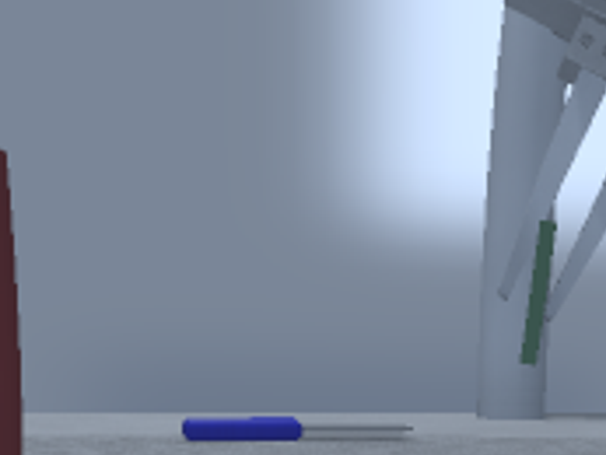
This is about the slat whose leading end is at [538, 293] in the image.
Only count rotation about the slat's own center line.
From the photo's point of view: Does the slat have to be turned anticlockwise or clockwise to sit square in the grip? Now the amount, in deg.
Clockwise, 17.5 deg
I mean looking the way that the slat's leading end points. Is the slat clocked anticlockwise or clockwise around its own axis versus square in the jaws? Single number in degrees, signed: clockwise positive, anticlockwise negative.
17.5
